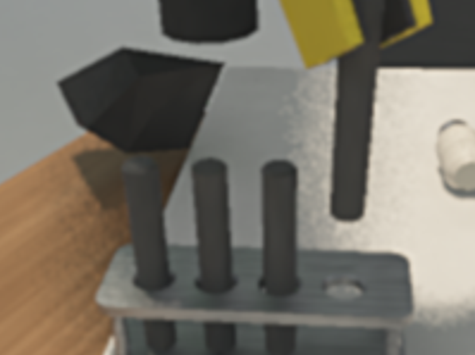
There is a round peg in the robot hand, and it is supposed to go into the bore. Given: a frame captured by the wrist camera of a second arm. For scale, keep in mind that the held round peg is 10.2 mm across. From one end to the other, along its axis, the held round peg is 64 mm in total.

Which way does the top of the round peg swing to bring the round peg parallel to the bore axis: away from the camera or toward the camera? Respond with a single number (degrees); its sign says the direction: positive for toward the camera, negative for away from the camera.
-7

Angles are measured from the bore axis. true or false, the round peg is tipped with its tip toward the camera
false

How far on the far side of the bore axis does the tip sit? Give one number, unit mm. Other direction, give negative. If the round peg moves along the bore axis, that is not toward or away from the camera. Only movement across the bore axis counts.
0.7

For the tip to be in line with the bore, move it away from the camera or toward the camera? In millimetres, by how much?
Toward, 0.7 mm

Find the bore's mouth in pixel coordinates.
[344, 286]

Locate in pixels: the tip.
[347, 214]

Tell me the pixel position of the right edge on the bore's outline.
[364, 286]

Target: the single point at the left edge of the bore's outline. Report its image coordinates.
[324, 285]

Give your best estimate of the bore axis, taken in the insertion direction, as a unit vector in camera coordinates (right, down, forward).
[0.02, 0.81, 0.59]

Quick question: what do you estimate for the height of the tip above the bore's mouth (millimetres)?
24.1 mm

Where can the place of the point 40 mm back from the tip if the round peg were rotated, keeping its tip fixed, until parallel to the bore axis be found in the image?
[354, 76]

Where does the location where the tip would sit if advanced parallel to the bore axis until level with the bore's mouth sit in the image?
[343, 284]

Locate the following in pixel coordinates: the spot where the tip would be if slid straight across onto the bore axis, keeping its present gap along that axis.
[348, 215]

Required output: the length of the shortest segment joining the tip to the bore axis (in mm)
0.7 mm
